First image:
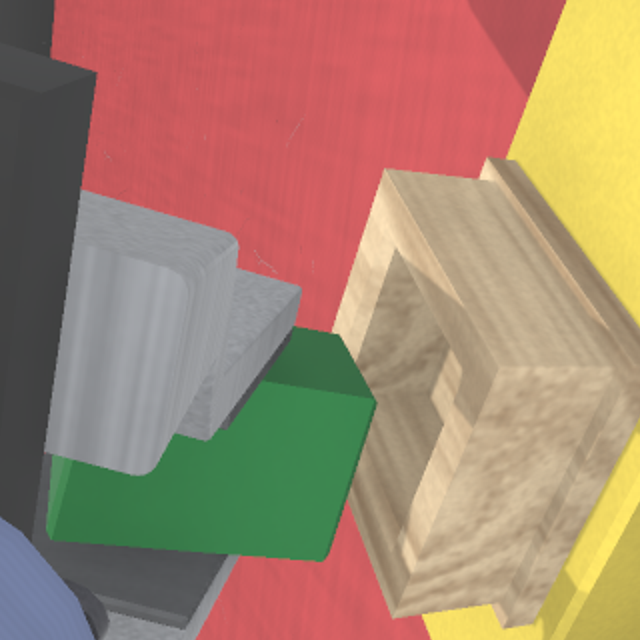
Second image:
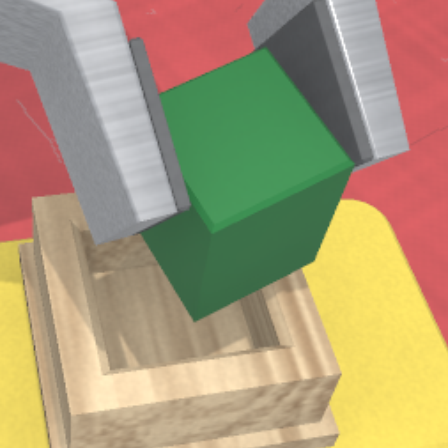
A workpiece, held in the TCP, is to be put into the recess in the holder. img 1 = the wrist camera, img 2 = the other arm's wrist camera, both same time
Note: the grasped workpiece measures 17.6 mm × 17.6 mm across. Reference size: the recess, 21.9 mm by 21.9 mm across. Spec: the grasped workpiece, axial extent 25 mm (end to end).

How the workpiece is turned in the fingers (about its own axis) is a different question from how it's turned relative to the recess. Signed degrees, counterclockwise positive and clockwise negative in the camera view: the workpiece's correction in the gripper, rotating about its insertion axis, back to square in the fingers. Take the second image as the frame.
-8.4°
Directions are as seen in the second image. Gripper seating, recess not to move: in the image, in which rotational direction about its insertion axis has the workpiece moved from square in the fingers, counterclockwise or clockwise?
Counterclockwise
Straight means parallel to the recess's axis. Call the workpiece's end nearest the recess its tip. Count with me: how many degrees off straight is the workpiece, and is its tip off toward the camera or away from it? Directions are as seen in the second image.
11.0 degrees, away from the camera.
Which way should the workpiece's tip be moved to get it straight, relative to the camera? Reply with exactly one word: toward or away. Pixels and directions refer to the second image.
toward
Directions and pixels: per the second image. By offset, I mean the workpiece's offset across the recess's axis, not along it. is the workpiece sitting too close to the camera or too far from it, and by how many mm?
too far from the camera, 4.3 mm
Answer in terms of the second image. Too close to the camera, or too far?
Too far.
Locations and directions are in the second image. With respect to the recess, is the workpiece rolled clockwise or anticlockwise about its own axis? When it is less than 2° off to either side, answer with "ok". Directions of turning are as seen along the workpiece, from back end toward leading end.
Anticlockwise
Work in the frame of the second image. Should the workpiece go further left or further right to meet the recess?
left
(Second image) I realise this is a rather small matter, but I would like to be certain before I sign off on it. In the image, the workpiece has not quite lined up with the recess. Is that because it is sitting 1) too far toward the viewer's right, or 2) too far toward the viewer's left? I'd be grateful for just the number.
1
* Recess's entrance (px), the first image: (388, 386)
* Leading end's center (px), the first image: (336, 442)
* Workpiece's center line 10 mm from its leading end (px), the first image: (238, 429)
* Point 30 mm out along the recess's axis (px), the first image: (72, 390)
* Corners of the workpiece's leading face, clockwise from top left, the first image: (343, 342), (377, 403), (329, 554), (301, 476)
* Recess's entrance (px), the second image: (177, 280)
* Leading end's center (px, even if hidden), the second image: (218, 238)
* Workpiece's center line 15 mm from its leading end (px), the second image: (230, 179)
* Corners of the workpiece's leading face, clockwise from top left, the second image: (132, 214), (239, 164), (307, 262), (195, 318)
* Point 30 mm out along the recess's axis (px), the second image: (203, 118)
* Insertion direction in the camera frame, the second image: [-0.05, 0.64, 0.77]
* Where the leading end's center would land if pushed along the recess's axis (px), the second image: (214, 260)
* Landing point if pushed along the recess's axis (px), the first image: (380, 440)
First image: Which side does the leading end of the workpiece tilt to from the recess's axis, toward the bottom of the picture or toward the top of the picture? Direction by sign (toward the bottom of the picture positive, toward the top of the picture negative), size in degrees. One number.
10.0
